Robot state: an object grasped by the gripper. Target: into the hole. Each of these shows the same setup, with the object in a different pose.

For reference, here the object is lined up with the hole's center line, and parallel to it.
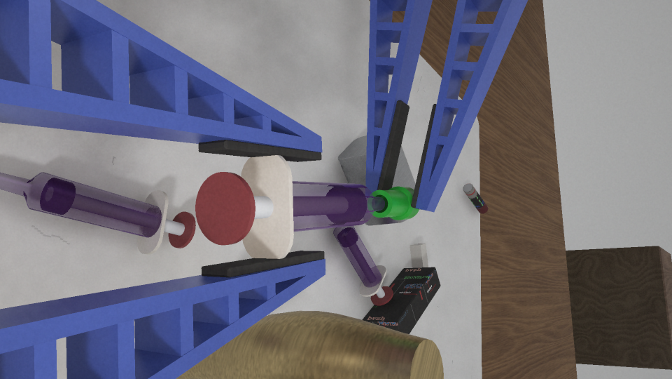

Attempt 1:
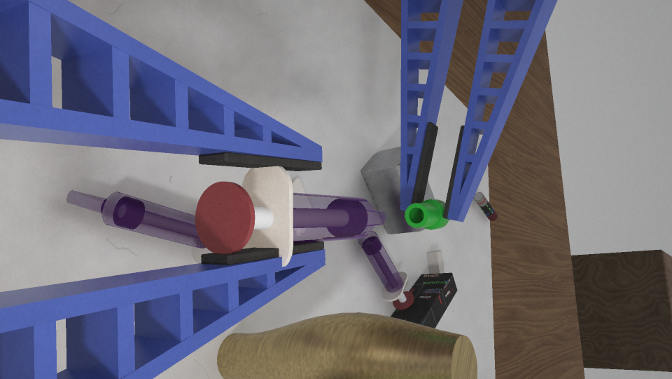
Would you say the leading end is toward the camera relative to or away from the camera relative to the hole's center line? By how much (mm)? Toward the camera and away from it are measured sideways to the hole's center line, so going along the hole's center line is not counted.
away, 2.4 mm

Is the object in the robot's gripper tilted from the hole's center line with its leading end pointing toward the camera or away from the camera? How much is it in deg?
0 degrees
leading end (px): (379, 218)
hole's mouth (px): (416, 215)
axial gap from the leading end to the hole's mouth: 28.4 mm

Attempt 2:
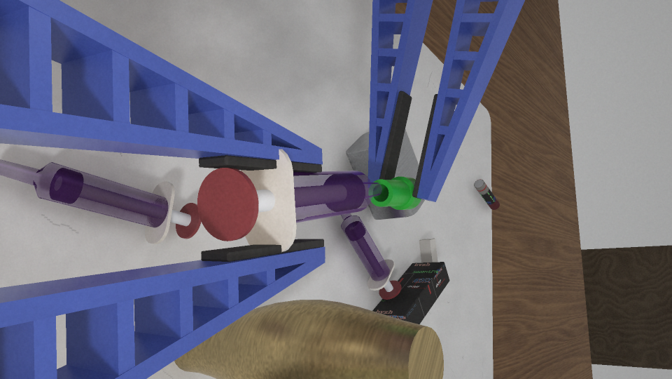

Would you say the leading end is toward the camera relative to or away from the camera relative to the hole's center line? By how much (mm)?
away, 0.7 mm

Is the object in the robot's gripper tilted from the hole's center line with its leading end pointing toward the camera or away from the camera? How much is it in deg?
away, 3 degrees
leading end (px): (375, 189)
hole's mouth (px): (380, 193)
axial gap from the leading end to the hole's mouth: 2.3 mm

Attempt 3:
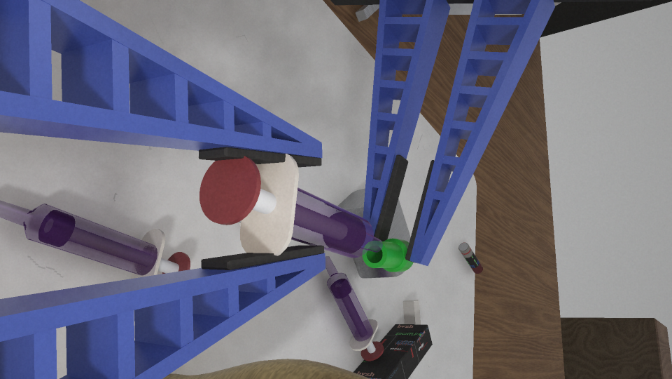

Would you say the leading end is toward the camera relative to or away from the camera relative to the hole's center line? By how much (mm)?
toward, 2.1 mm

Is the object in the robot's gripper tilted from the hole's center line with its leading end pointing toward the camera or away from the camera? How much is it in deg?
0 degrees
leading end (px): (376, 245)
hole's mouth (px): (374, 254)
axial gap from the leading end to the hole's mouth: 3.2 mm
